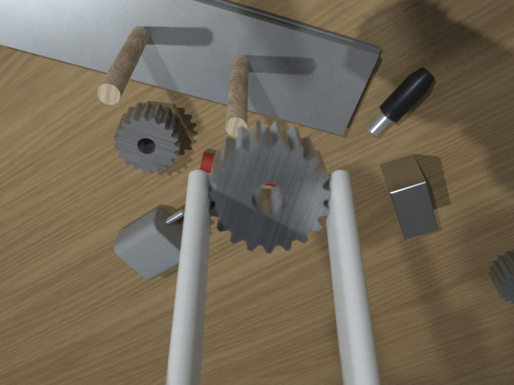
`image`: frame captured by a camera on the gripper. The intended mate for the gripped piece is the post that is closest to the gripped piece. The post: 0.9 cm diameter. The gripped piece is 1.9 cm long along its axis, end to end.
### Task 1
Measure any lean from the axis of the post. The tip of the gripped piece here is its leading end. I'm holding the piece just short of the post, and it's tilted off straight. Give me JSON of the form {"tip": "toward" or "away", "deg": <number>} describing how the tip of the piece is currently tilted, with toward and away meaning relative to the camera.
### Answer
{"tip": "away", "deg": 11}

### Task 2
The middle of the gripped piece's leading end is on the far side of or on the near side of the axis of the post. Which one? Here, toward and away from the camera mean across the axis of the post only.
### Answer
Near side

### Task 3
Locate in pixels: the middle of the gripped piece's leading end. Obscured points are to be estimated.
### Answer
(267, 174)

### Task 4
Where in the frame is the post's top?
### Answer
(236, 127)

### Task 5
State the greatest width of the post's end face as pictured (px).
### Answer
22 px

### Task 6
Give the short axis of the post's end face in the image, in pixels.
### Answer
19 px

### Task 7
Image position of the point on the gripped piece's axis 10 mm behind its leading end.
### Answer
(268, 186)

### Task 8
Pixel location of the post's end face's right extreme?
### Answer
(247, 127)

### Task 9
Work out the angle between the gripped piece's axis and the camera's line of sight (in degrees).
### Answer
23°

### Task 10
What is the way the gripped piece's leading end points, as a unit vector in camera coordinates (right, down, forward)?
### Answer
[-0.01, -0.42, 0.91]

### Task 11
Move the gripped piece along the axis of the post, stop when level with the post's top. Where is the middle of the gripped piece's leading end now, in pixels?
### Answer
(265, 107)
